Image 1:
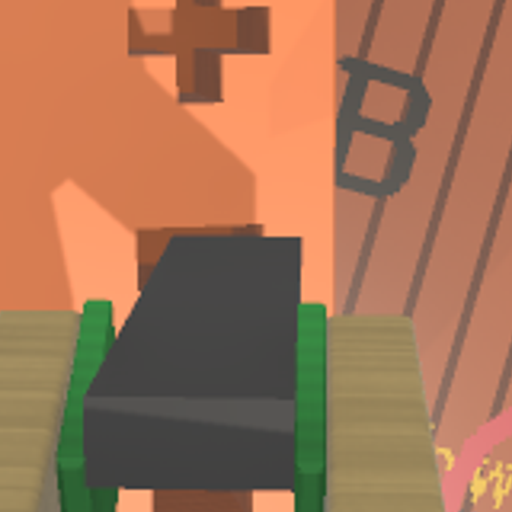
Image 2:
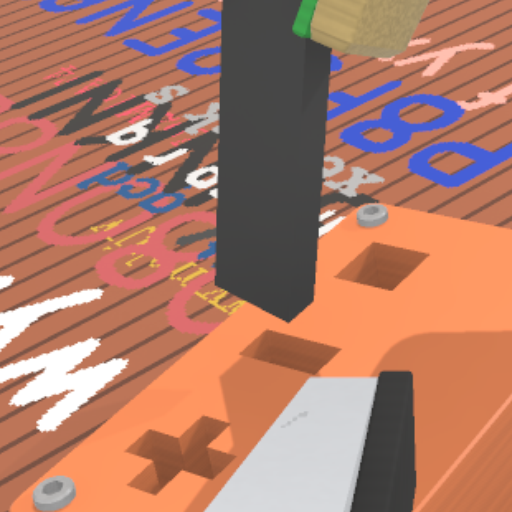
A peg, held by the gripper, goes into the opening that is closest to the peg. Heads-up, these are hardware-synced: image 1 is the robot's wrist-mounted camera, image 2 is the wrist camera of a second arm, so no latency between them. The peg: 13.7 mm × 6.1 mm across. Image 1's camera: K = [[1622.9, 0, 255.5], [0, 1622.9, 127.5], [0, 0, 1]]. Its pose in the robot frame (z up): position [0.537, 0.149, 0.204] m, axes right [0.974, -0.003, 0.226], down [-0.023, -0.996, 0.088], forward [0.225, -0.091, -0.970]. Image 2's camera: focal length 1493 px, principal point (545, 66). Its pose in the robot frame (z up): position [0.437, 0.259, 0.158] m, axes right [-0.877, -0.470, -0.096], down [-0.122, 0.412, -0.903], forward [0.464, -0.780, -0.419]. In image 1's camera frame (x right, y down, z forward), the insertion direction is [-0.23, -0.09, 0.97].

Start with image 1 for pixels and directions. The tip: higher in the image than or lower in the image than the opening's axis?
Higher
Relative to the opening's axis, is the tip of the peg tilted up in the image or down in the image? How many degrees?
0 degrees
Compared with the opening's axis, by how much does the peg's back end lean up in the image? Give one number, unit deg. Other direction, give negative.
0
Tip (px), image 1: (237, 264)
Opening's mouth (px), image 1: (201, 257)
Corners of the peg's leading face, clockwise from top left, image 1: (172, 234), (301, 236), (301, 293), (172, 291)
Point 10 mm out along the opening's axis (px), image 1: (219, 273)
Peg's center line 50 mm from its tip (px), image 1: (206, 379)
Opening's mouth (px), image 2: (289, 351)
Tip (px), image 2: (264, 293)
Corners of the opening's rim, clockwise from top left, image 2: (238, 354), (266, 329), (342, 348), (314, 375)
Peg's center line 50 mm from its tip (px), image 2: (278, 4)
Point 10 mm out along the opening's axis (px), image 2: (278, 296)
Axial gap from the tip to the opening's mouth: 10.8 mm
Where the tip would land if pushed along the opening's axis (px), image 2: (276, 352)
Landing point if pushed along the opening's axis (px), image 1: (216, 247)
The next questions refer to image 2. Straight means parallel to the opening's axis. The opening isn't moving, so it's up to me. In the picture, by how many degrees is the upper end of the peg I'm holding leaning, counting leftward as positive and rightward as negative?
-11°
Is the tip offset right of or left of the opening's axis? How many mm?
Left, 2.0 mm
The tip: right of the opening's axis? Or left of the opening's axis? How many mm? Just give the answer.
Left, 2.0 mm
